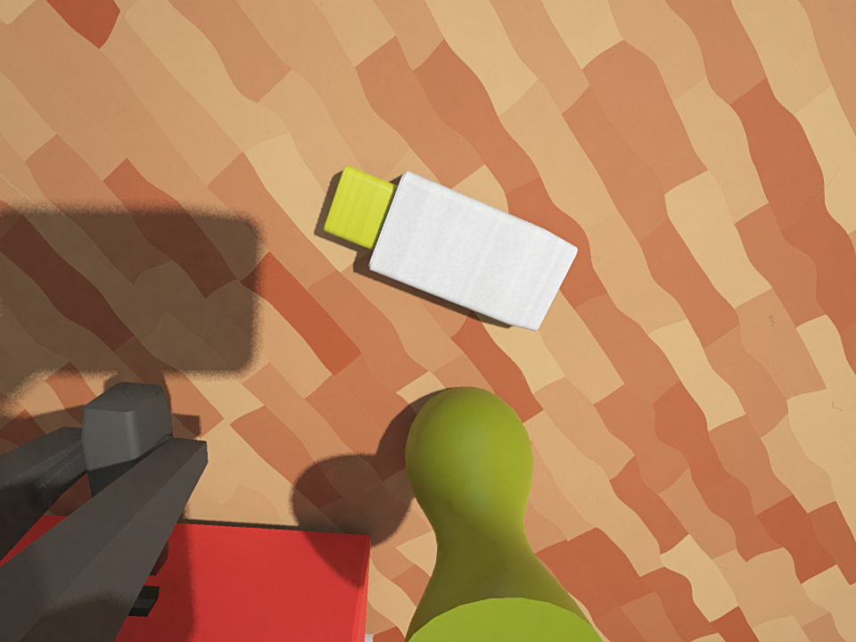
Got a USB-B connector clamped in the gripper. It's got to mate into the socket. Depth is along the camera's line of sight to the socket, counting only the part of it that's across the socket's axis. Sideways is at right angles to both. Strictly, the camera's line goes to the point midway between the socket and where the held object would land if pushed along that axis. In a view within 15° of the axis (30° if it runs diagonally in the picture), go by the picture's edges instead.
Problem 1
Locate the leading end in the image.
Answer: [147, 561]
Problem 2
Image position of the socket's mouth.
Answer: [137, 600]
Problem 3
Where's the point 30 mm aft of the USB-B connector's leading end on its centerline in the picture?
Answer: [130, 441]
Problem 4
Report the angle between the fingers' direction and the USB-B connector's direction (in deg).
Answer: 90.0 degrees
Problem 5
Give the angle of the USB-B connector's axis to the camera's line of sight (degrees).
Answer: 48.0 degrees
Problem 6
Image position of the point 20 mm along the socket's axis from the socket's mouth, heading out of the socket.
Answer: [126, 525]
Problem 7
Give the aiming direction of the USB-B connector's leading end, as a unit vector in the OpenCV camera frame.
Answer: [-0.08, 0.94, 0.32]
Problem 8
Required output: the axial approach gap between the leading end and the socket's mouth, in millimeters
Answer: 8.5 mm
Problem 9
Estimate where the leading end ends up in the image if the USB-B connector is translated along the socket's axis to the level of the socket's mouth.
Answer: [150, 591]
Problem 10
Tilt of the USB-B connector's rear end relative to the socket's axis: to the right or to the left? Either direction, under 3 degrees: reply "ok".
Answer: ok
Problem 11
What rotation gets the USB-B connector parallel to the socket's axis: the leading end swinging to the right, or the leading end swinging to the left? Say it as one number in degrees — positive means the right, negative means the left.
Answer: -0.3
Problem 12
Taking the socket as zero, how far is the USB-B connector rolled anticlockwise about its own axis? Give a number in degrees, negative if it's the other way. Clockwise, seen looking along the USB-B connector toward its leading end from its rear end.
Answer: -2.4
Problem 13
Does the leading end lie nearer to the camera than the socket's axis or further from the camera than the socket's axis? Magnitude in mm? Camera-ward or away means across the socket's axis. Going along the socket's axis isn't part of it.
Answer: further, 1.1 mm
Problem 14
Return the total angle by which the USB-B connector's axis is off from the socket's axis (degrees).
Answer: 0.4 degrees
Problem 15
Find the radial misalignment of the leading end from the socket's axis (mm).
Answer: 2.9 mm
